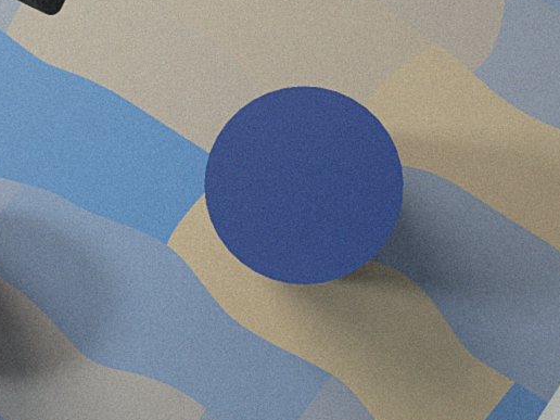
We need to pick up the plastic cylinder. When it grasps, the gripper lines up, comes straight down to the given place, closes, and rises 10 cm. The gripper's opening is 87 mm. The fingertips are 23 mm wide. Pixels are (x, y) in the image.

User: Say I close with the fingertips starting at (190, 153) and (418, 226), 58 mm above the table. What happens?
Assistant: It's held firmly, and lifts cleanly.
